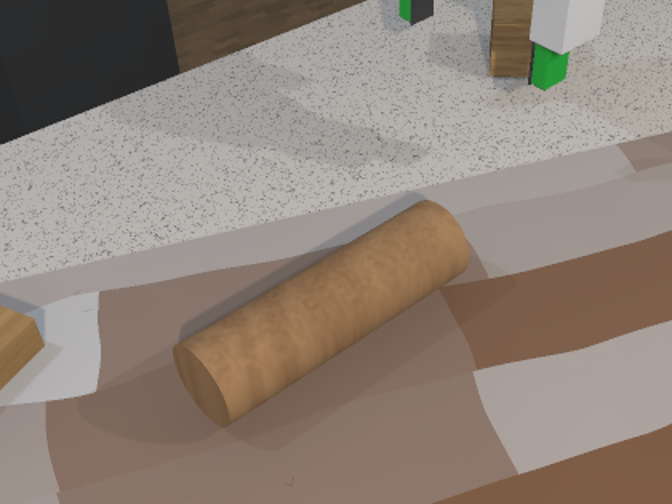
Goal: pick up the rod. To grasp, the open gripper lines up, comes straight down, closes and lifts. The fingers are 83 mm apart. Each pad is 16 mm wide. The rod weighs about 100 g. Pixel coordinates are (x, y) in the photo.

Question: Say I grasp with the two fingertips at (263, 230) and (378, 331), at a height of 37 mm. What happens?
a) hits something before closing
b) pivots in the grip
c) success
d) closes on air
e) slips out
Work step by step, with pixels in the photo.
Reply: Way in: clear.
The fingers overlap it by 3 mm from their tips.
They meet a corner or a slope.
That's too steep for friction to hold.
Answer: e
